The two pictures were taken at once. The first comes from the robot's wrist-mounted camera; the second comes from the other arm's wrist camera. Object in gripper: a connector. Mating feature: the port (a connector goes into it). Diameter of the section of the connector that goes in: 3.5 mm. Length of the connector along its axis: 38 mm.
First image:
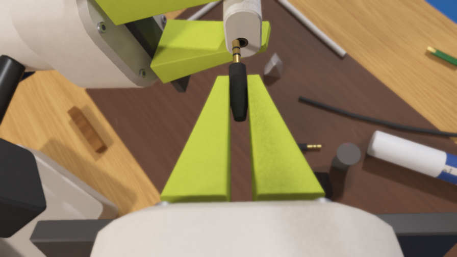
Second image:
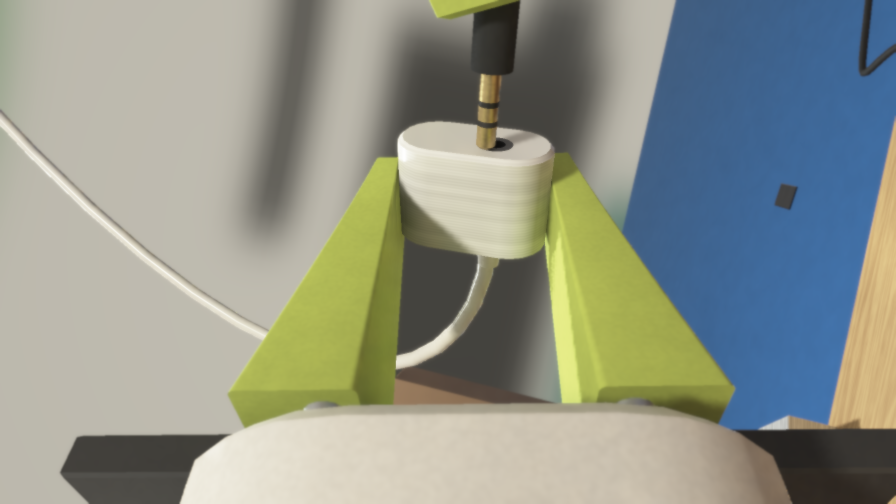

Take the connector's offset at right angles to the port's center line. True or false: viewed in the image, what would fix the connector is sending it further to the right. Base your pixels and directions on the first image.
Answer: True
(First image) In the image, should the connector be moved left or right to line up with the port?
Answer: Right
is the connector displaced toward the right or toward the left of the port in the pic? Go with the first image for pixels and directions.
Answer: toward the left
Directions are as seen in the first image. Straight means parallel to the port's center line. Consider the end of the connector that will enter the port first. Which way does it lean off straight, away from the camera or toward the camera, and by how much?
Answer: Toward the camera, 2°
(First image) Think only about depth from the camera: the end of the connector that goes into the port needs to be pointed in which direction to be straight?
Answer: Away from the camera
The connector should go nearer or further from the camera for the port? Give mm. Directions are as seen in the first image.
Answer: Further, 1.3 mm.
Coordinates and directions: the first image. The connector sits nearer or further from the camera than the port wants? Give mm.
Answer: Nearer, 1.3 mm.
